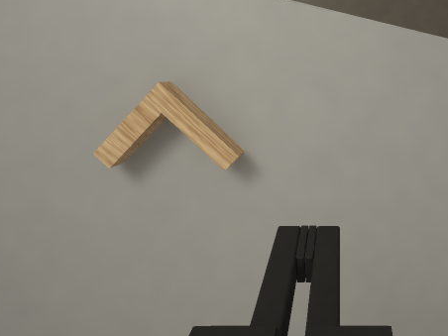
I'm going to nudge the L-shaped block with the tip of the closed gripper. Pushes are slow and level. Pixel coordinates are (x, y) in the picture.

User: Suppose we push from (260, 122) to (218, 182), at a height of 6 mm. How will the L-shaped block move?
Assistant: It slides, and turns clockwise by about 35° (seen from above).

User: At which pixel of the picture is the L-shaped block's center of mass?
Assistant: (170, 128)
